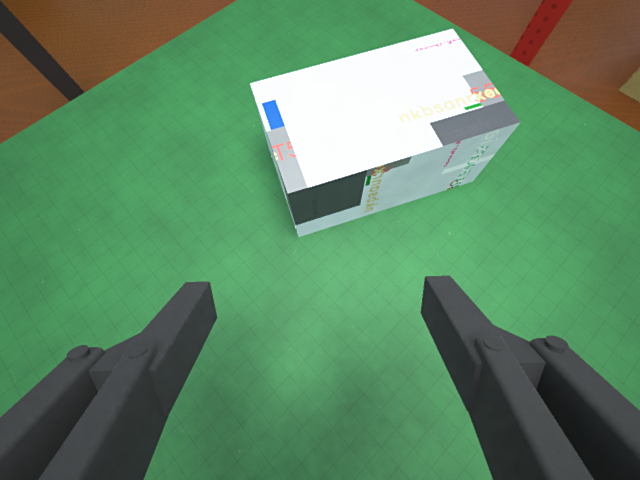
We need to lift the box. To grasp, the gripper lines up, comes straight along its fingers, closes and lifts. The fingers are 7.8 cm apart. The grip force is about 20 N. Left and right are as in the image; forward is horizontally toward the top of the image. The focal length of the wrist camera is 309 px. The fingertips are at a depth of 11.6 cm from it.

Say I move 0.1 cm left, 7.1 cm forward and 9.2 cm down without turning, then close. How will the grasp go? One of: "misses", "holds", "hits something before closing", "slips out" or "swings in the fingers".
slips out

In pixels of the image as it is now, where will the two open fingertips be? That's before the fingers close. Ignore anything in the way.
[267, 225] and [374, 222]

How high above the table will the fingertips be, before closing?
3.1 cm

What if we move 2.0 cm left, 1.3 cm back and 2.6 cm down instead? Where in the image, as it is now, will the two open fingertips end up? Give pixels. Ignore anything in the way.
[186, 339] and [363, 335]

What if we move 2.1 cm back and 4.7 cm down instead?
[241, 359] and [400, 356]

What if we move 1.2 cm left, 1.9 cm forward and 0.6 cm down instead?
[195, 258] and [383, 253]

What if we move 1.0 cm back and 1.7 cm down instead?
[225, 333] and [413, 329]

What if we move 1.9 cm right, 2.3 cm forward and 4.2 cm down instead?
[282, 270] and [431, 266]

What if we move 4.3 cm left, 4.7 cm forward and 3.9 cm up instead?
[56, 129] and [302, 120]

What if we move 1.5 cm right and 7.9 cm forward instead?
[266, 131] and [435, 125]
